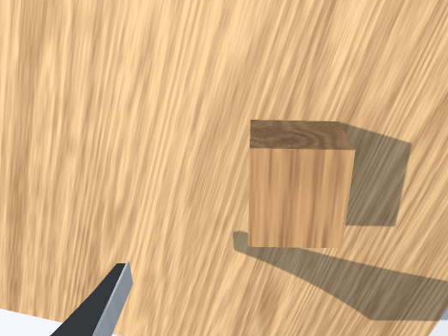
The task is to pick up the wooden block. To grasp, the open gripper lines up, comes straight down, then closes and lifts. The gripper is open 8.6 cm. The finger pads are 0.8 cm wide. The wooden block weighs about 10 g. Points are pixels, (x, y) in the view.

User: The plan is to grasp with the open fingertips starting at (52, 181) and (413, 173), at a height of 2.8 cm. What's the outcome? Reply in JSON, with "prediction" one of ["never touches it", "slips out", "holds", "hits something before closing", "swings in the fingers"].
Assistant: {"prediction": "never touches it"}
